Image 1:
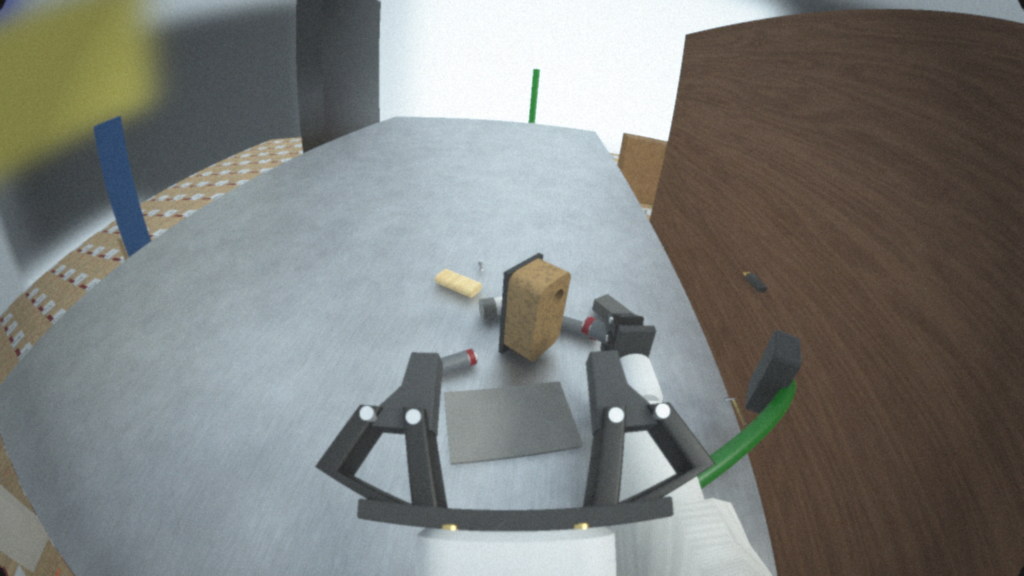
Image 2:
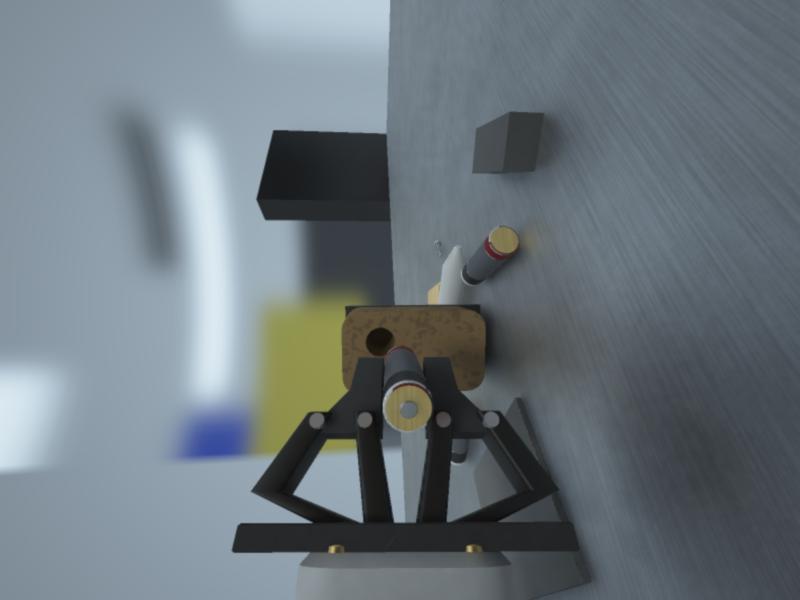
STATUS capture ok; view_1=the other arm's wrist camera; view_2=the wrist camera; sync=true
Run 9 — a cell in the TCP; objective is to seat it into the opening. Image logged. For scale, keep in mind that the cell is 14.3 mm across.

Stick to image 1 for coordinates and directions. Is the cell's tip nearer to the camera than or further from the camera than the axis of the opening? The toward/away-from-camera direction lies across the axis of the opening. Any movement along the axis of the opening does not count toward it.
Further
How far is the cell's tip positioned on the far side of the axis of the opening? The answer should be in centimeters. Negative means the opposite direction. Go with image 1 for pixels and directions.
0.31
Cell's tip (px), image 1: [585, 324]
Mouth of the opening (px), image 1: [557, 297]
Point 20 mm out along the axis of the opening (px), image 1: [579, 308]
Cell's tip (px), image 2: [401, 361]
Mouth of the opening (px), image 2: [380, 342]
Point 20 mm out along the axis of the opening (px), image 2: [381, 350]
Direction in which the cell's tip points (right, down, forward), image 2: [-0.04, -0.06, 1.00]
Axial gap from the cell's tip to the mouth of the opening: 2.96 cm
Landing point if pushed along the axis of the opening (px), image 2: [396, 347]
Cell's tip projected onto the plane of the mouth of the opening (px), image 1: [554, 307]
